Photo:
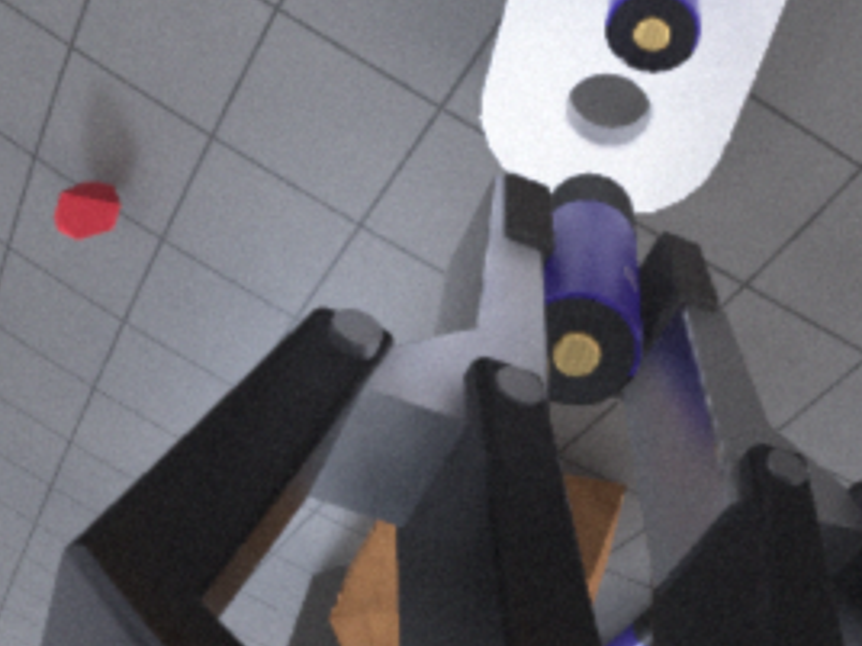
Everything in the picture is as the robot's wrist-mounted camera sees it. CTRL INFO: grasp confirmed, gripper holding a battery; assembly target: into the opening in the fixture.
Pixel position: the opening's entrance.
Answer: x=607, y=112

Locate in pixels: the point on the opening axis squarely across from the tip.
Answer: x=594, y=207

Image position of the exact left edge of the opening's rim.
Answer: x=565, y=106

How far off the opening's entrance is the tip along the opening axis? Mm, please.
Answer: 28.5 mm

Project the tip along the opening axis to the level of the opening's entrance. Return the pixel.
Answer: x=603, y=120

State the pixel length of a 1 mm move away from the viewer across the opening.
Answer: 4.7

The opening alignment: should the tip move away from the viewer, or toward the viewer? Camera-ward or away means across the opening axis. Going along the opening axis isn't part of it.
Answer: toward

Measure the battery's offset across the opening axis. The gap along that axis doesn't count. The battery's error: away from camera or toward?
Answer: Away from the camera.

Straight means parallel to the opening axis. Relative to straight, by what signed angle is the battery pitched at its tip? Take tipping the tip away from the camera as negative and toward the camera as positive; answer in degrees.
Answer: -20°

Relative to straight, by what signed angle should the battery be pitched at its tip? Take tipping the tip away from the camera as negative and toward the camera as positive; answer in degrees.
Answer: +20°

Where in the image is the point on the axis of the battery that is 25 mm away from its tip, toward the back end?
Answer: x=584, y=271

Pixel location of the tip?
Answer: x=589, y=215

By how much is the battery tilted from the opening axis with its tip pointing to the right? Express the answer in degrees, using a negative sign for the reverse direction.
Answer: -1

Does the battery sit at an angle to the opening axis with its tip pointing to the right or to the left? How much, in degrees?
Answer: 1 degree left
